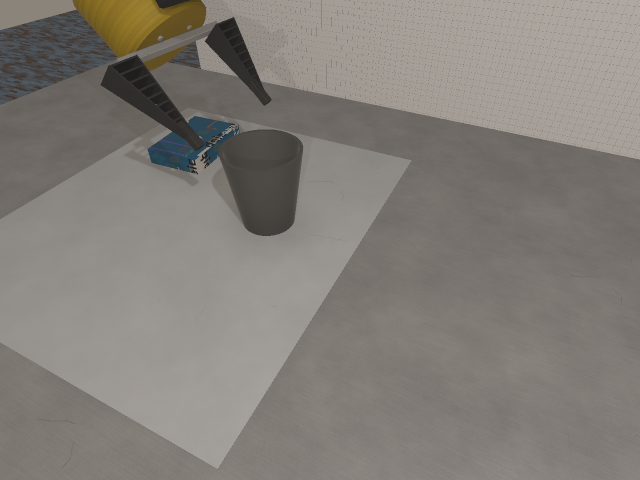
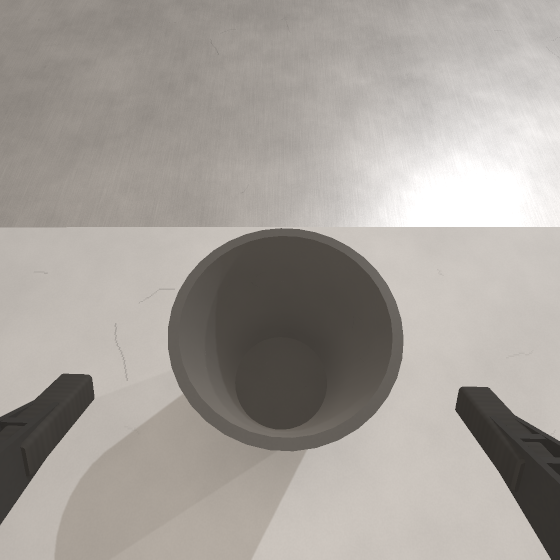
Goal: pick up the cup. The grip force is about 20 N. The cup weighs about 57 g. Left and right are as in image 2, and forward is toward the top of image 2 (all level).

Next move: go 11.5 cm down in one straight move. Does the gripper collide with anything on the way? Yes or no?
Yes
